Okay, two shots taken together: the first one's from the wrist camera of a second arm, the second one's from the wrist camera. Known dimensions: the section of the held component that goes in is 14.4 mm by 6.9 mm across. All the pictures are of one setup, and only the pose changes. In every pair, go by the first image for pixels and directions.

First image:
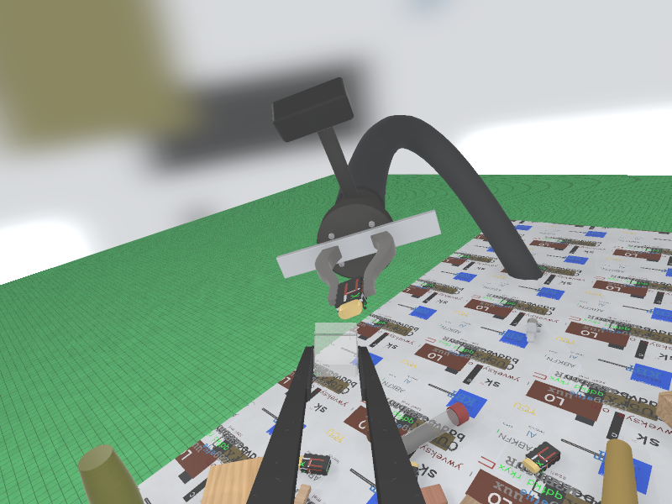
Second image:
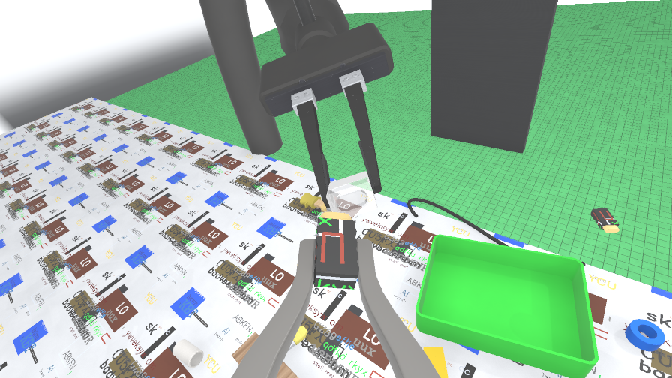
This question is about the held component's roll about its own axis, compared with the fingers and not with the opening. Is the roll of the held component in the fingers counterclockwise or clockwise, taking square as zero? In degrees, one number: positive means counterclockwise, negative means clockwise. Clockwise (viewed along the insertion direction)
-7
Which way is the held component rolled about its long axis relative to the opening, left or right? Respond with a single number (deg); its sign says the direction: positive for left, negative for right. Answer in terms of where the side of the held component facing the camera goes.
27
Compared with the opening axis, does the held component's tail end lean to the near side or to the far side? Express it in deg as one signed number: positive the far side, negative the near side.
21
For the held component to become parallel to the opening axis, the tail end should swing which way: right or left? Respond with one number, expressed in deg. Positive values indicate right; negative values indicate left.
-4
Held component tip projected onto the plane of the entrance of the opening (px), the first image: (350, 331)
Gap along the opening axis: 12.8 mm

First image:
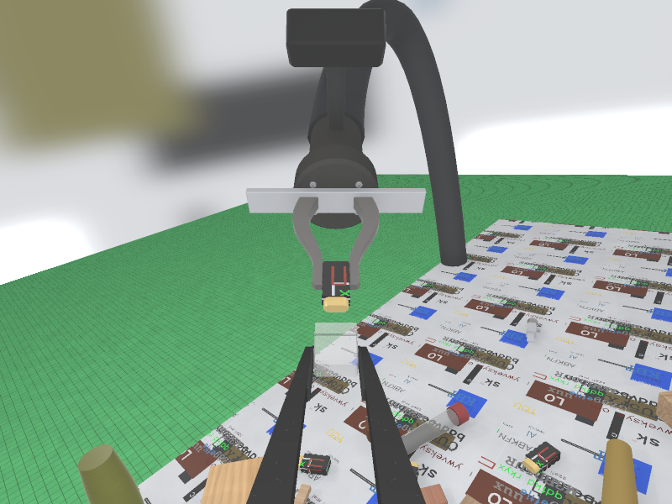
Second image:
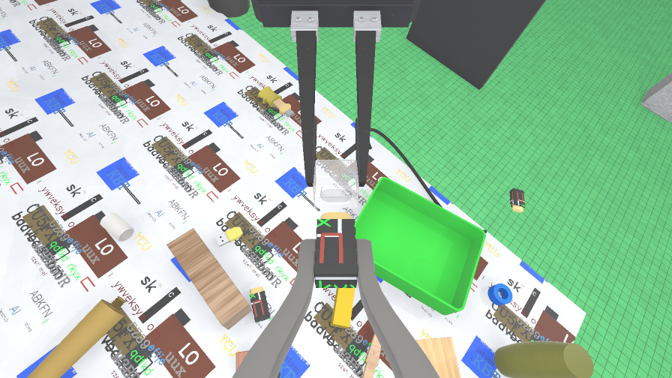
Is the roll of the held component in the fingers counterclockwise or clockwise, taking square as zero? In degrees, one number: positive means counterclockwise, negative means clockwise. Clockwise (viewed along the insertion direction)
0
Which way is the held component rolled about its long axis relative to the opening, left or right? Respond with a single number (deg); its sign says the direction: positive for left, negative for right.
0
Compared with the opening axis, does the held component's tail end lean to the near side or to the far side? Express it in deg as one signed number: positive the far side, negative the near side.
0
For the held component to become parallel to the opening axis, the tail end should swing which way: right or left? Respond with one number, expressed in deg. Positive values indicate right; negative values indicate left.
0
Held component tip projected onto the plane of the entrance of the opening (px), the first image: (335, 330)
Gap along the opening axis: 14.8 mm

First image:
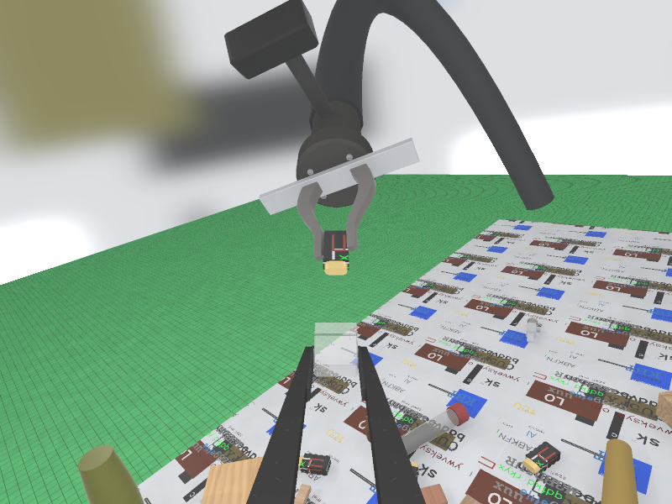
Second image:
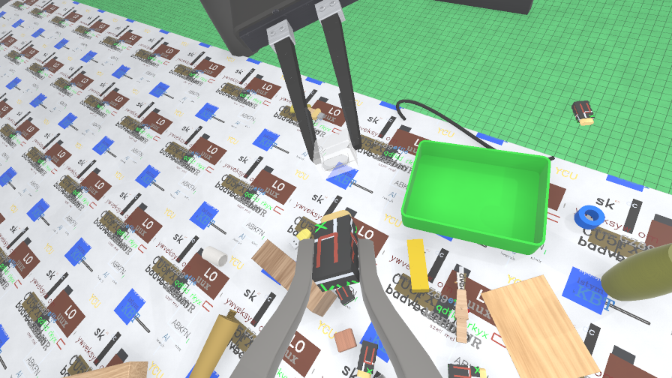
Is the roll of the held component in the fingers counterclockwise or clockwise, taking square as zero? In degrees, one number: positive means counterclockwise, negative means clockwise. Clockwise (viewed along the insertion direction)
24
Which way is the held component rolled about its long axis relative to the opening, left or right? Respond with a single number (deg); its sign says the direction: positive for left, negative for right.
0
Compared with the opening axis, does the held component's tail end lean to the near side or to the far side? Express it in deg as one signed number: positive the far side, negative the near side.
0
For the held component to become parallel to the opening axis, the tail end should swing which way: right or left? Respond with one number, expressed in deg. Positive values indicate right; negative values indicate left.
0
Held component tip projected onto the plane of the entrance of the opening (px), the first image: (335, 330)
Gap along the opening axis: 43.9 mm

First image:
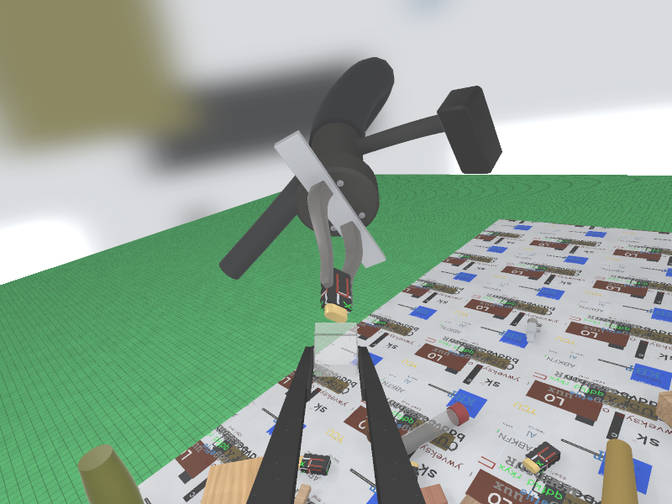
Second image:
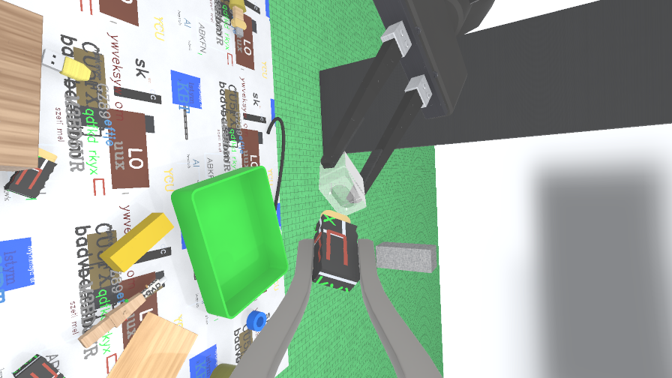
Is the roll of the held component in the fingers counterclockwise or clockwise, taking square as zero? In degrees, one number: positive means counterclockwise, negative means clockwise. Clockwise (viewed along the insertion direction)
-26
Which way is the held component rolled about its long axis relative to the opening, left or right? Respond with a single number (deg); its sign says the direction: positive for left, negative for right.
-34
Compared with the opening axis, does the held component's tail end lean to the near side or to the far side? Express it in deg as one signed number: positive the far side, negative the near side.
0
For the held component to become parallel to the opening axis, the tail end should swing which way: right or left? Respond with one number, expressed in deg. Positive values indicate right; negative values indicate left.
0
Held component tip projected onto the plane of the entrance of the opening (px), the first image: (336, 335)
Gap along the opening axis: 11.8 mm

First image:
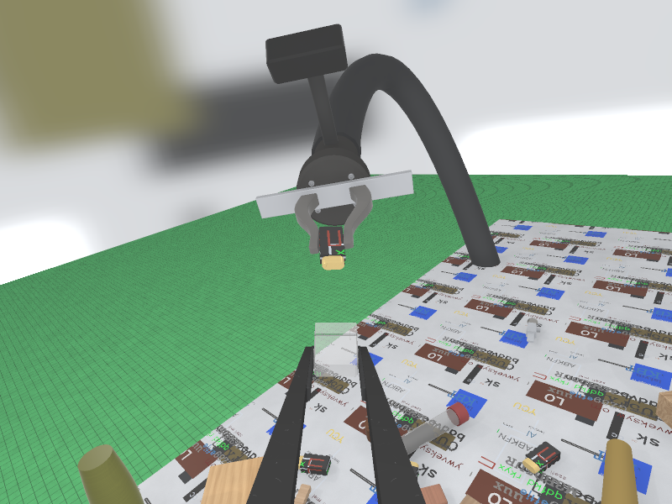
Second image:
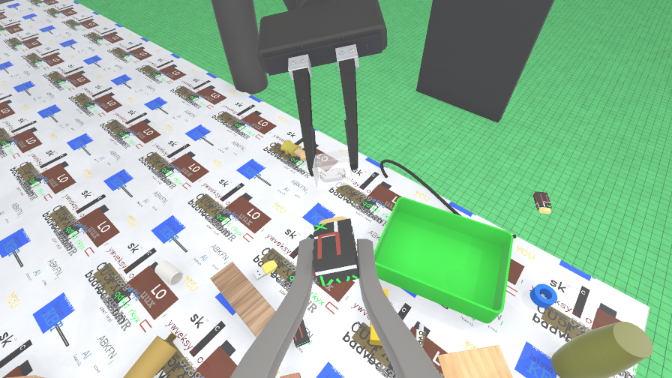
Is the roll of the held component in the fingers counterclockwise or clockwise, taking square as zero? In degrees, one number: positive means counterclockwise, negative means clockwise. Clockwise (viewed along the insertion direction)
12
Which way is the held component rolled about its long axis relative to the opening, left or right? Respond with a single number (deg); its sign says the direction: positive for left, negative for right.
-1
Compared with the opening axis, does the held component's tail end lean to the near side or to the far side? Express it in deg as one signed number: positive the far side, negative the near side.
0
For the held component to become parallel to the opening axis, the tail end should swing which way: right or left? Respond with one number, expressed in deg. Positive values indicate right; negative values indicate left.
4
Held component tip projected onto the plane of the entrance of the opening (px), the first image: (332, 332)
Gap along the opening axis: 50.2 mm

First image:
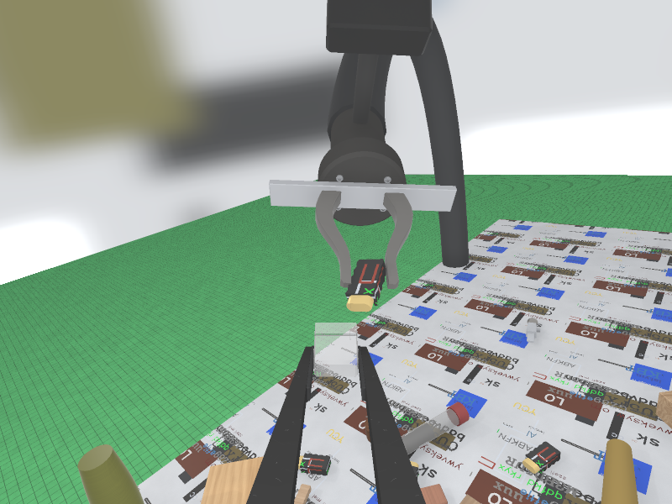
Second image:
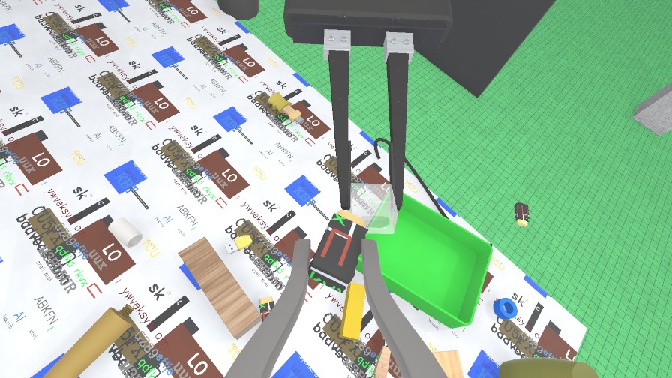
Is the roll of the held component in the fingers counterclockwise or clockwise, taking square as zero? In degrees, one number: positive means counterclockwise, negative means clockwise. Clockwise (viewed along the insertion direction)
-20
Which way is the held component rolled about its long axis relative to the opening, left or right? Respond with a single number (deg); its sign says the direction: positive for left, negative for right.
18
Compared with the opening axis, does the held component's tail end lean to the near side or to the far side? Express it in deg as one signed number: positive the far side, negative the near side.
1
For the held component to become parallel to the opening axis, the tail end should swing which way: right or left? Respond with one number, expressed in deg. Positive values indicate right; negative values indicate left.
-17
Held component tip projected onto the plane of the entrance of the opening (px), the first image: (359, 319)
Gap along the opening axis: 7.9 mm
